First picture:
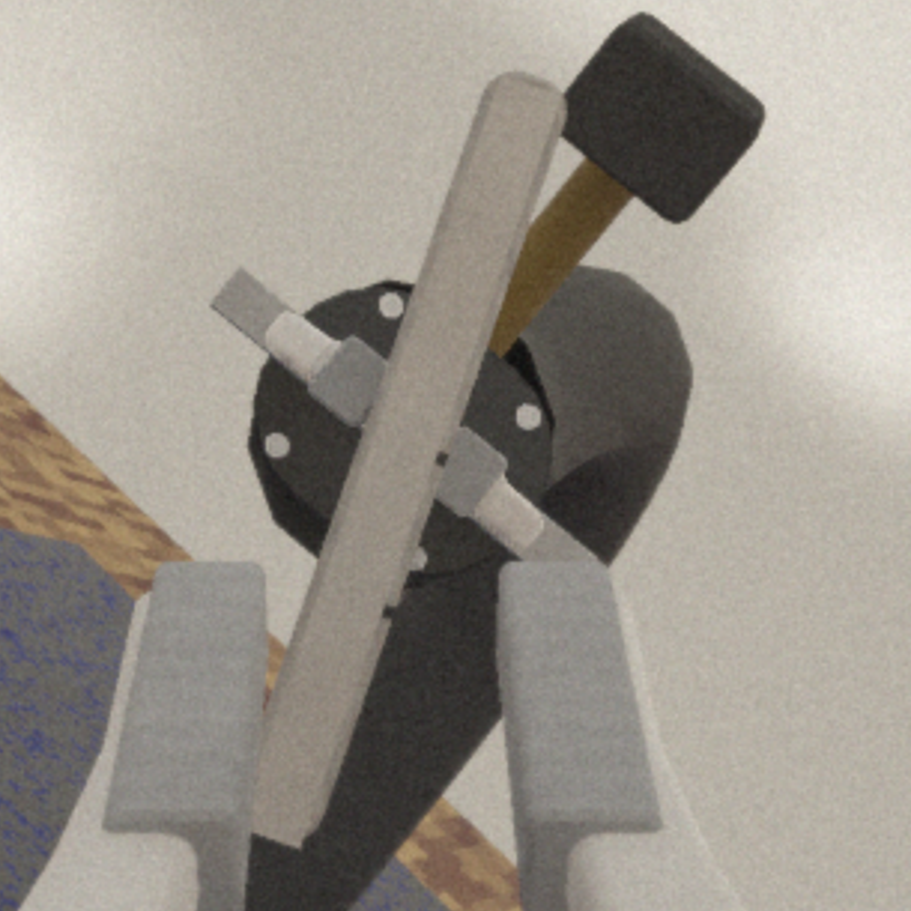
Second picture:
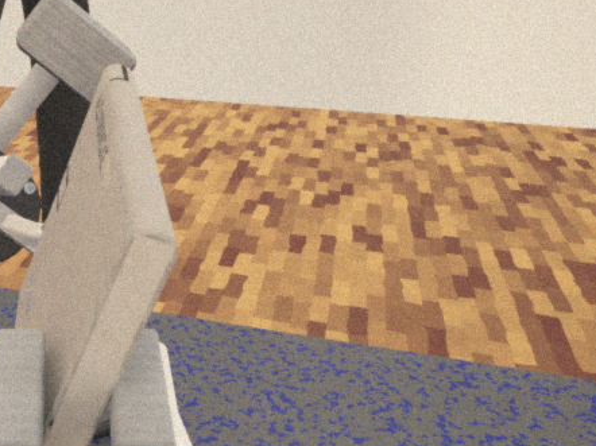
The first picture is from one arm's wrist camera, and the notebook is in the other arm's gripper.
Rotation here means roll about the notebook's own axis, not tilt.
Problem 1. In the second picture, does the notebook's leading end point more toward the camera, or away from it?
away

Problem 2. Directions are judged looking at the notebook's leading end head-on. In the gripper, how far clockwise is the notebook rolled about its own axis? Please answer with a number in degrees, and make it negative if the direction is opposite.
-20

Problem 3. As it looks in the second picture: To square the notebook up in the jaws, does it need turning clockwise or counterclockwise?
counterclockwise
